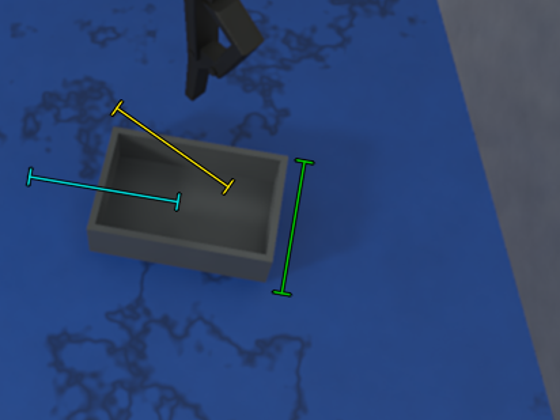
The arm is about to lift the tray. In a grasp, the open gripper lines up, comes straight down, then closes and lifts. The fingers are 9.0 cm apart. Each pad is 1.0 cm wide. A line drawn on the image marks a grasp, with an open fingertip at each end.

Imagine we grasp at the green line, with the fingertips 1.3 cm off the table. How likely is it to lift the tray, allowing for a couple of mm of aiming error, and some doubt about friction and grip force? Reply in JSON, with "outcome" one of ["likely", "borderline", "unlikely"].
{"outcome": "unlikely"}
